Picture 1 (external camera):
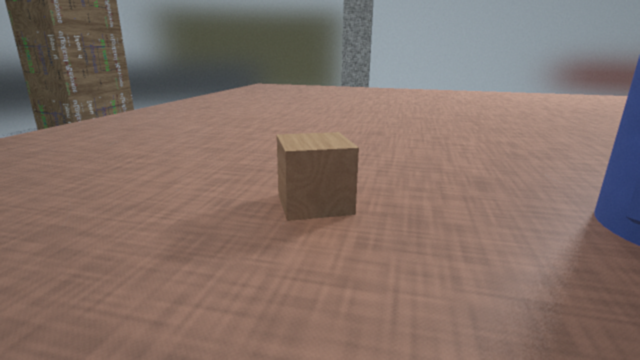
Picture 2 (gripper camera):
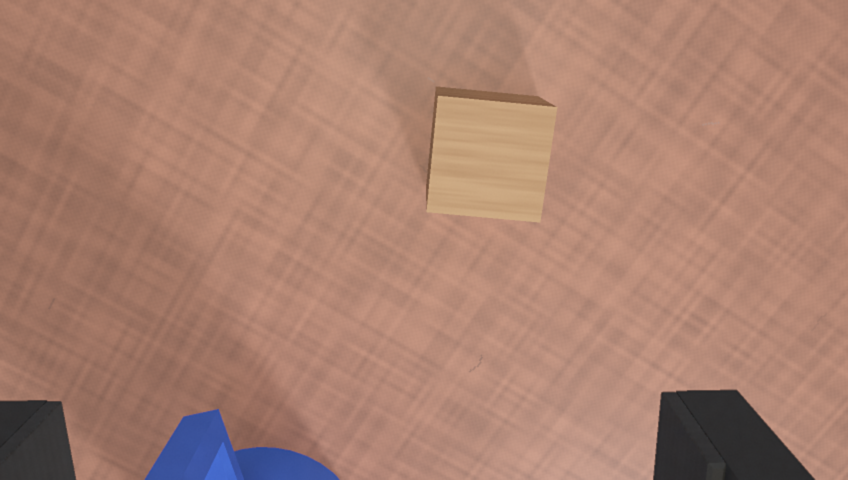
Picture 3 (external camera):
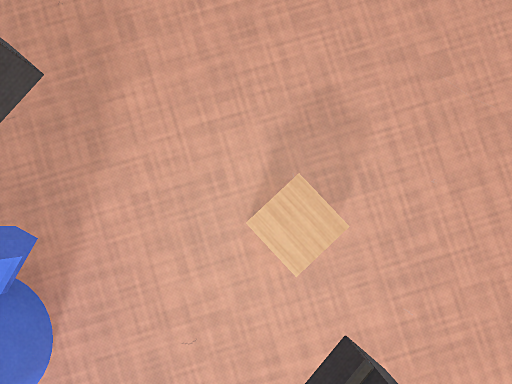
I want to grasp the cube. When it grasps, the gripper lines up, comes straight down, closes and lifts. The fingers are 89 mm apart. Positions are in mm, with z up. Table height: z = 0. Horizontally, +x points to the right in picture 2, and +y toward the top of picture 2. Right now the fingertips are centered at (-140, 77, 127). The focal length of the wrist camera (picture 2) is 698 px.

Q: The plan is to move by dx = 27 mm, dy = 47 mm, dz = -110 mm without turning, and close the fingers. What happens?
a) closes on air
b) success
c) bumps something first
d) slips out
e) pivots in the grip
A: b

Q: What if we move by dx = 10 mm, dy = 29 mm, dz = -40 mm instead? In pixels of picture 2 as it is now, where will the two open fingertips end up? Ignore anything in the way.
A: (199, 219) and (652, 211)

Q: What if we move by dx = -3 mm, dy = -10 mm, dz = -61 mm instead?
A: (188, 351) and (557, 346)

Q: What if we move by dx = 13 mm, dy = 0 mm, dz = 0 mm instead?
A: (160, 467) and (738, 458)

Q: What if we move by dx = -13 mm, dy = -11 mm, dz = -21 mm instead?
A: (68, 453) and (544, 446)
